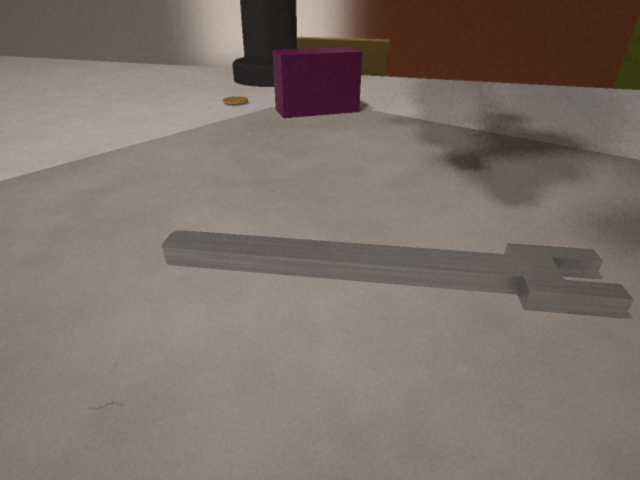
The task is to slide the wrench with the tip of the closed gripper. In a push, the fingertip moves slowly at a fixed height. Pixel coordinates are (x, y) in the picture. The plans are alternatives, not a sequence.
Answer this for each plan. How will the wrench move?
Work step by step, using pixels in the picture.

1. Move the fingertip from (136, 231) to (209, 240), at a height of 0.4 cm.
Center of mass: (395, 264)
The line of the push goes through the center of mass.
That leaves almost no lever to turn it.
Answer: It slides along with almost no turn.

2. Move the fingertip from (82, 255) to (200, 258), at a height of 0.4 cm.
Center of mass: (395, 264)
Looking along the push, its line passes 0.1 cm left of the center of mass.
That leaves almost no lever to turn it.
Answer: It slides along with almost no turn.

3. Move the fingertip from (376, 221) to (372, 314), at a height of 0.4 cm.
Center of mass: (395, 264)
Looking along the push, its line passes 0.8 cm right of the center of mass.
Pushing on the right turns it counterclockwise.
Answer: It slides, and turns counterclockwise by about 20° (seen from above).
